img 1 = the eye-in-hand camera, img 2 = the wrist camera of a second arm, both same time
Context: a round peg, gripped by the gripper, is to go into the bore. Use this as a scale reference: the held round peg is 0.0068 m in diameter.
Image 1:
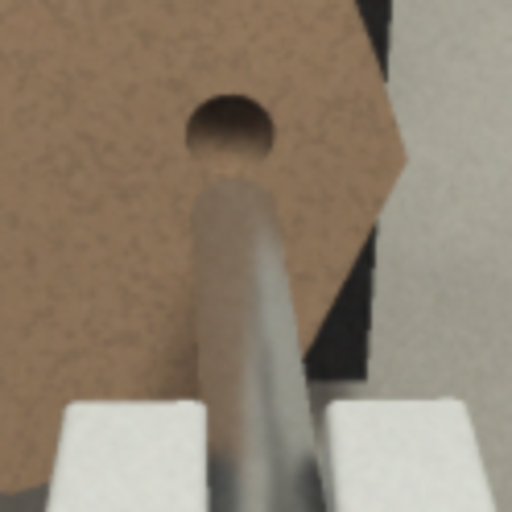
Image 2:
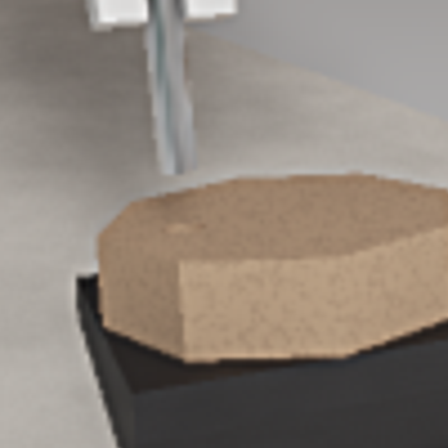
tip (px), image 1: (234, 217)
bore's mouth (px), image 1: (230, 134)
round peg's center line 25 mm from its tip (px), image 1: (259, 450)
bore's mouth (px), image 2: (183, 228)
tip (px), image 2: (178, 170)
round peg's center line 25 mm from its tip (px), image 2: (164, 29)
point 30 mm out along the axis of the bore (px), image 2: (171, 60)
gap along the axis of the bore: 10 mm
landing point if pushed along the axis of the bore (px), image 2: (182, 226)
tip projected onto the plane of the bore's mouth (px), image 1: (229, 149)
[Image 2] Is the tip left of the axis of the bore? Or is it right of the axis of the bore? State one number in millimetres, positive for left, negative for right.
0
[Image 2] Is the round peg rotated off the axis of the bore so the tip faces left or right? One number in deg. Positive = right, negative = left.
1
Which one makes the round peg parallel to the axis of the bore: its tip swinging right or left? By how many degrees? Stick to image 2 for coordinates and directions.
left, 1°
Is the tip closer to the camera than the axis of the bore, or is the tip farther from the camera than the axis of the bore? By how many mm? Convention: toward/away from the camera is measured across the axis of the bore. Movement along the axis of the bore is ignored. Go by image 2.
farther, 1 mm
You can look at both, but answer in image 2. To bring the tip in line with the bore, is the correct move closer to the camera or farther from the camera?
closer
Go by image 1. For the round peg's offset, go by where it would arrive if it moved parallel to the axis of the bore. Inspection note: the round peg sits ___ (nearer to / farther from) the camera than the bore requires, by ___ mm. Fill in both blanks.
Farther from, 1 mm
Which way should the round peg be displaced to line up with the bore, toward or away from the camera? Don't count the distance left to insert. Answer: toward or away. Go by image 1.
toward
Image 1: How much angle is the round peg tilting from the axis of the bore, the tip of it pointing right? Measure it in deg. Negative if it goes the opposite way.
-1
